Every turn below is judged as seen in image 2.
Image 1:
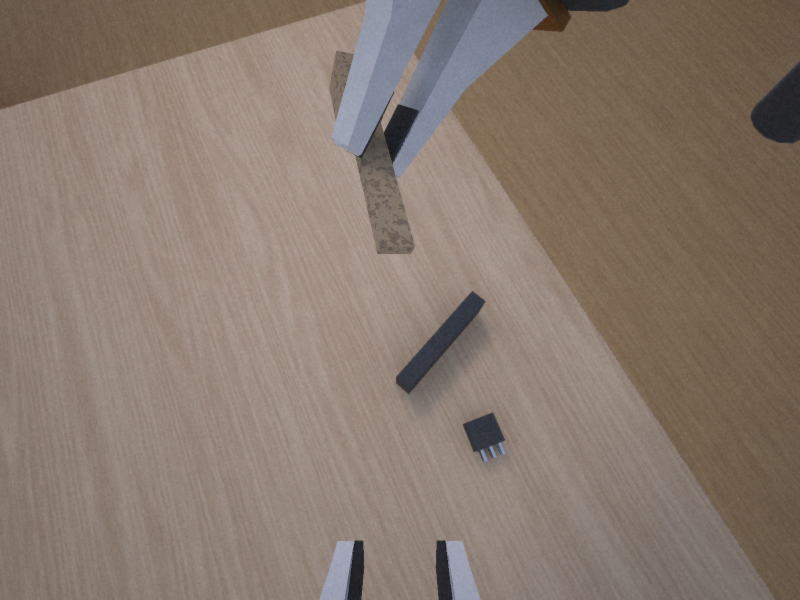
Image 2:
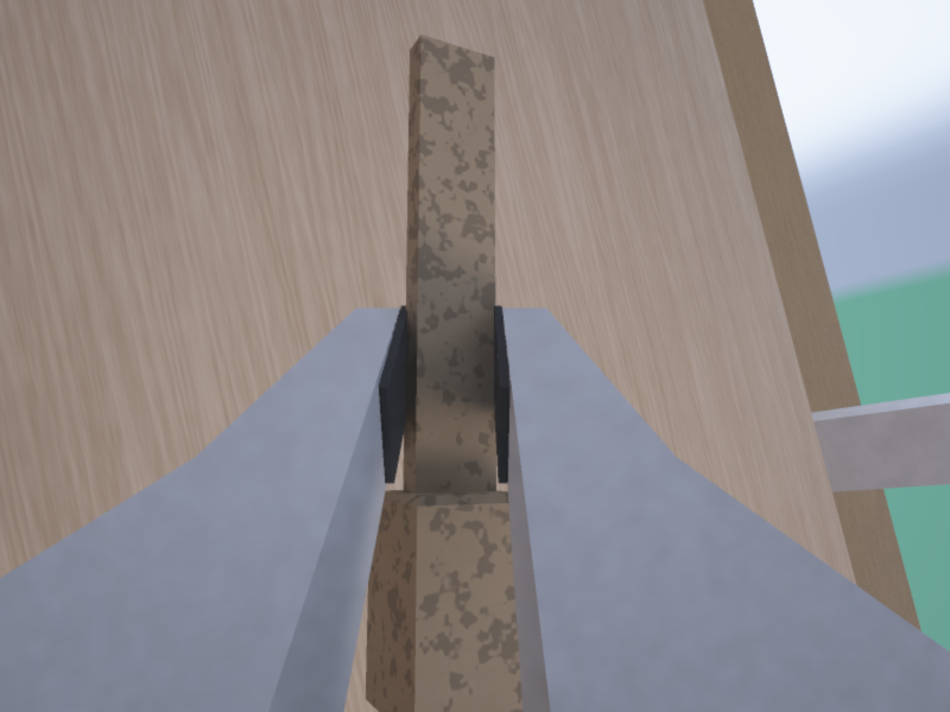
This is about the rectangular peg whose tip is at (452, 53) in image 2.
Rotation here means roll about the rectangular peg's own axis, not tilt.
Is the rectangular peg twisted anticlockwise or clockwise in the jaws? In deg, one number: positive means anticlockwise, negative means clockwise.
-28
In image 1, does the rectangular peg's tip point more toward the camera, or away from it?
Toward
